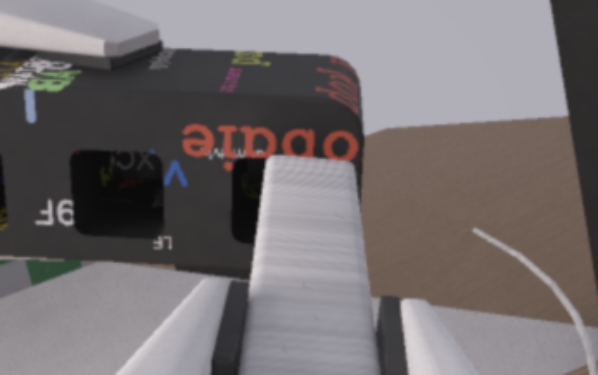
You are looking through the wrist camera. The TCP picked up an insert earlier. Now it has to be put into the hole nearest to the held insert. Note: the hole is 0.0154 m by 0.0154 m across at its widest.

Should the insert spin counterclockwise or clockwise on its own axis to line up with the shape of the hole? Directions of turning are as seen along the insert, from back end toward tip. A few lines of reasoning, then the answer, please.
Across its tip, its midline runs from (263, 195) to (350, 202)
Matched to the hole, that would run from (263, 197) to (350, 200)
So it's rolled about 3° clockwise
=> counterclockwise

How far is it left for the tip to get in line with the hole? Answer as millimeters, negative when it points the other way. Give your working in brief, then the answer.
Tip at (307, 198), hole at (278, 202)
Gap along the axis ≈ 6.0 mm
Pushed straight in, it lands at (308, 185)
Its miss has a component of 27.7 px right
Scale that way ≈ 6.17 px/mm
Offset = 27.7 / 6.17 = 4.5 mm
=> +4.5

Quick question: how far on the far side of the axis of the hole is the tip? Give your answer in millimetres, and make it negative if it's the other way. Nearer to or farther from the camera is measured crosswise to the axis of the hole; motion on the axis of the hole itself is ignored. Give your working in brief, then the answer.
Tip at (307, 198), hole at (278, 202)
Gap along the axis ≈ 6.0 mm
Pushed straight in, it lands at (308, 185)
Its miss has a component of 21.4 px to the near side
Scale that way ≈ 5.73 px/mm
Offset = 21.4 / 5.73 = 3.7 mm
=> -3.7

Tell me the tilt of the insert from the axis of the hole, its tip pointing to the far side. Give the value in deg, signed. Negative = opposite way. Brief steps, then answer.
If it were straight, the insert would be seen about 22° from end-on
It's seen about 22° from end-on
Its back end leans 22 - 22 = 0°
=> 0

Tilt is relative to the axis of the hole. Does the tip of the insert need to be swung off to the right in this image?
Yes.

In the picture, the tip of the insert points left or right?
left

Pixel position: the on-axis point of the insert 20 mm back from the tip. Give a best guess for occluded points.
(306, 254)

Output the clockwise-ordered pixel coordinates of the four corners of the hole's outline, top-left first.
(231, 155), (327, 160), (323, 247), (230, 243)

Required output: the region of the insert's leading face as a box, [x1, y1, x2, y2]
[260, 154, 355, 242]

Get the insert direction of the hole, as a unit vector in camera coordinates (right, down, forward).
[0.06, -0.37, 0.93]
